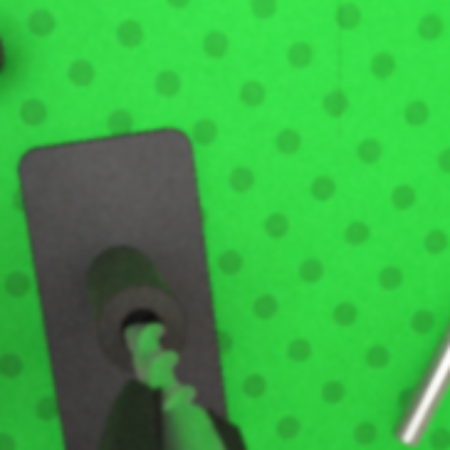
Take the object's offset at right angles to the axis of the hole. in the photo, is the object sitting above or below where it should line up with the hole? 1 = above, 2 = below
1
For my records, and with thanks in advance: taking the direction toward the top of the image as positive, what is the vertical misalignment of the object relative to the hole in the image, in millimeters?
+0.8 mm
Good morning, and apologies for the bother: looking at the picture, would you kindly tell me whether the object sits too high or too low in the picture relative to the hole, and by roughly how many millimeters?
Too high, by 0.8 mm
